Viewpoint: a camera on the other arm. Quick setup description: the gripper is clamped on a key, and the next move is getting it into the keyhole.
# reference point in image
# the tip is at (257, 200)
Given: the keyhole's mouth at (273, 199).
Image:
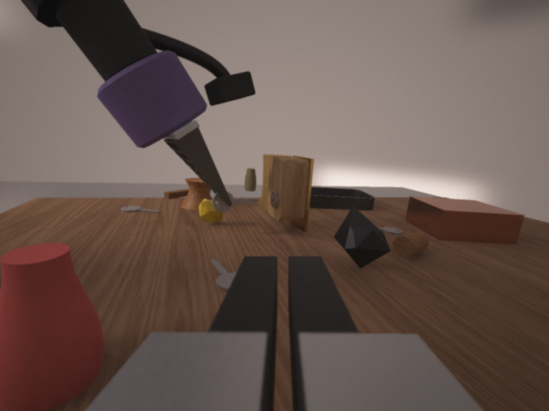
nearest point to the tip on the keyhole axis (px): (257, 200)
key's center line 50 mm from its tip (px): (217, 201)
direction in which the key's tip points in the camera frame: [0.89, -0.05, 0.45]
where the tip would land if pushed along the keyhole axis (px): (273, 199)

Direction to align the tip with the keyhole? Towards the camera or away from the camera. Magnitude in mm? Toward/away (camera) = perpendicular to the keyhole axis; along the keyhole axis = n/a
Unclear from this view: somewhere between 7.0 mm towards and 7.0 mm away. I'd look again from closer, or from another side.
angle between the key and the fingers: 54.9°
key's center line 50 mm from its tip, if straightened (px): (217, 201)
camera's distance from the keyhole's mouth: 34.6 cm
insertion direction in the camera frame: [0.92, -0.03, 0.40]
